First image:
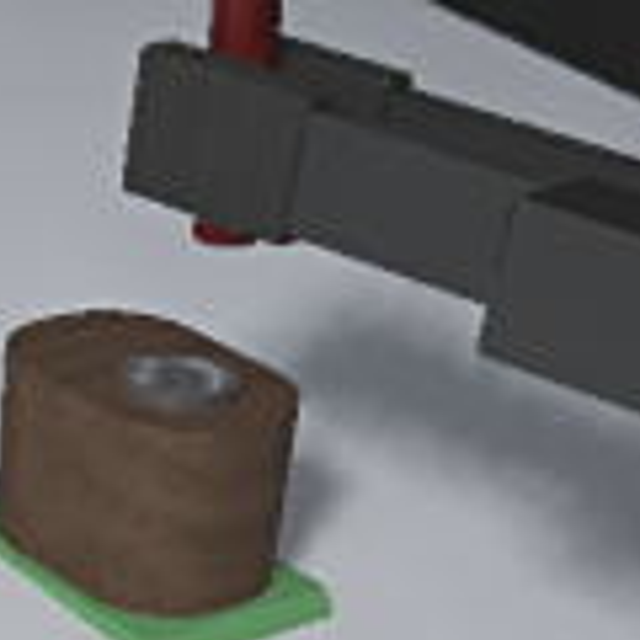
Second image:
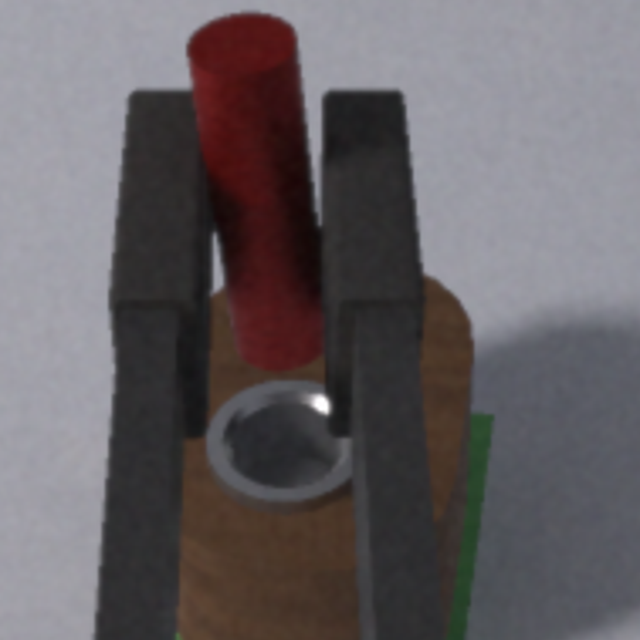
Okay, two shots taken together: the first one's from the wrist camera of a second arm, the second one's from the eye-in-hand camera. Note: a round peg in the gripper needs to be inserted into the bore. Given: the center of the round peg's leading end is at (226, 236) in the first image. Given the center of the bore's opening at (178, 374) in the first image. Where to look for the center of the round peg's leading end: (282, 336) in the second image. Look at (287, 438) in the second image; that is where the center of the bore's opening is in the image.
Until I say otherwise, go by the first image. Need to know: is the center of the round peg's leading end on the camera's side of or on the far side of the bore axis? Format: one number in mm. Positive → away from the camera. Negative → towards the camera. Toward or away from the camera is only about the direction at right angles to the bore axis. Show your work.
The first image: leading end at (226, 236), bore at (178, 374)
The second image: leading end at (282, 336), bore at (287, 438)
Let g be the gap along the axis, d the offset away from the first image's camera, and s the offset to the right in the first image
s ≈ 3.8 mm
In the first image it looks 16.6 mm out along the axis: 0.94 g + 0.35 d = 16.6
In the second image it looks 0.2 mm across the axis (right is positive): 0.84 d + 0.54 s = 0.2
Solving: g = 18.5 mm, d = -2.2 mm
Answer: -2.2
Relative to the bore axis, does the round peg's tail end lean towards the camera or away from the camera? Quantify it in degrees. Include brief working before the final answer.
If it were straight, the round peg would be seen about 72° from end-on
It's seen about 71° from end-on
Its tail end leans 72 - 71 = 1° towards the camera, so its leading end points away from the camera
Answer: Towards, 1°
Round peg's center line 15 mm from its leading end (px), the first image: (237, 108)
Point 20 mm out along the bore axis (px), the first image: (198, 215)
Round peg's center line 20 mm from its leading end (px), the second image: (257, 158)
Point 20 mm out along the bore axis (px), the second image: (276, 290)
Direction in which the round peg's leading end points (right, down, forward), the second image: [0.10, 0.80, 0.60]
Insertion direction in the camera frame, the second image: [0.05, 0.79, 0.61]
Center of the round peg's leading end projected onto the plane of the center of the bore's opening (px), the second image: (291, 472)
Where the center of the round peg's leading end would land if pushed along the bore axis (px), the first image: (206, 383)
